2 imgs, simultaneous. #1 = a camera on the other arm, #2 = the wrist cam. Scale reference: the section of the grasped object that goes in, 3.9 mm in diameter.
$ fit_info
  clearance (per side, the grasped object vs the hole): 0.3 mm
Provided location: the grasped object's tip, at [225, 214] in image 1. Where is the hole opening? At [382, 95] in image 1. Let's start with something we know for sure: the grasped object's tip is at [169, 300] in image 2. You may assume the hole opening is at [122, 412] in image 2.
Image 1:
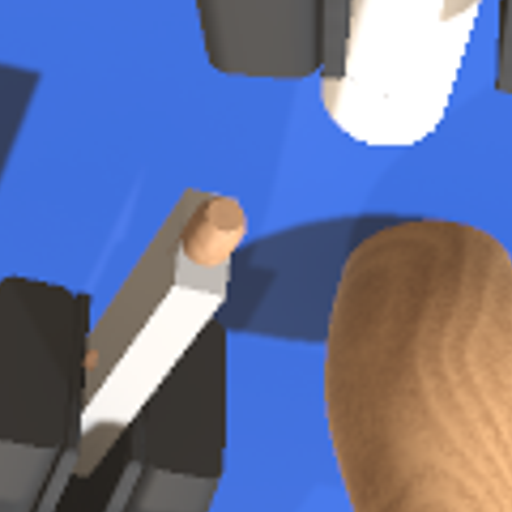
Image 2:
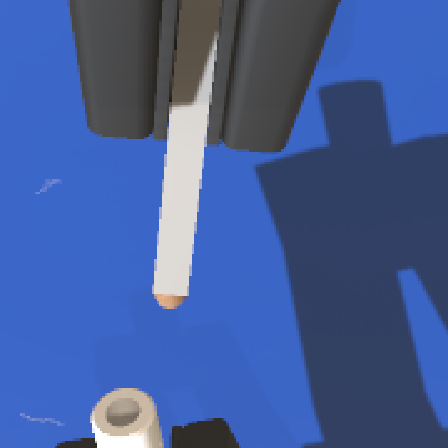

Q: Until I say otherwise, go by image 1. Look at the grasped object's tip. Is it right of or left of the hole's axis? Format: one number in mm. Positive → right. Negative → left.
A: -8.6

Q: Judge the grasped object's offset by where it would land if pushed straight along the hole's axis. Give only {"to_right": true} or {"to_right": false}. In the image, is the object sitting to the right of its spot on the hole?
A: {"to_right": false}

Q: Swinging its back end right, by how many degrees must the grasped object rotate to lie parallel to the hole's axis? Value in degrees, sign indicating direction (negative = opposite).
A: 12

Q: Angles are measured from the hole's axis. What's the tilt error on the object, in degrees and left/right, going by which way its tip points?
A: 12° right

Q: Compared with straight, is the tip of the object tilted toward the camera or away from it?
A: The tip is tilted 2° toward the camera.

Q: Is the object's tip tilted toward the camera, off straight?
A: Yes.
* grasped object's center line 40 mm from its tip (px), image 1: [84, 411]
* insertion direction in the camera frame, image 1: [0.20, -0.61, -0.76]
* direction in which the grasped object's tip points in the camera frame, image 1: [0.40, -0.53, -0.75]
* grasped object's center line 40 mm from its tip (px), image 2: [199, 11]
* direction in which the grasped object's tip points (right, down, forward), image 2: [-0.11, 0.83, 0.54]
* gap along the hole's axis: 18.9 mm
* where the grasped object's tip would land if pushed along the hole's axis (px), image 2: [190, 403]
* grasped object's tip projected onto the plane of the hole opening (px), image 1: [255, 68]
